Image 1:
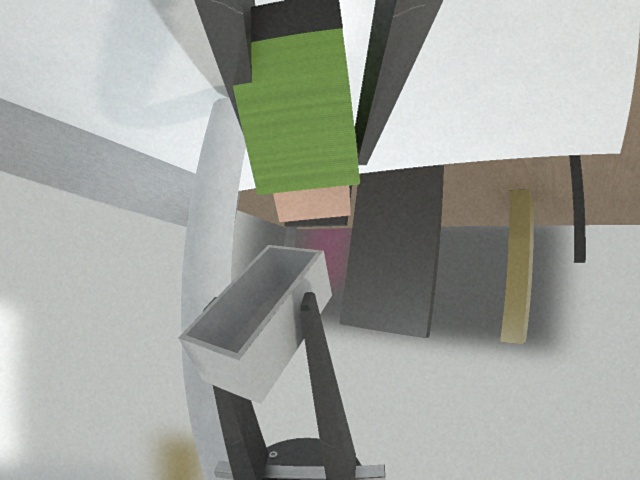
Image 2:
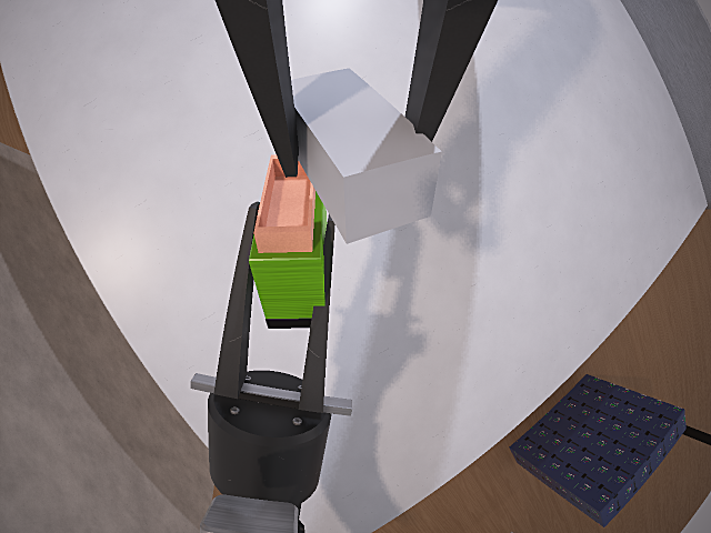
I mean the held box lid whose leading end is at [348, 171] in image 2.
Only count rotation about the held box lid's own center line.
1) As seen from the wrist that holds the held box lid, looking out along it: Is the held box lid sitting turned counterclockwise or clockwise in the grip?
counterclockwise
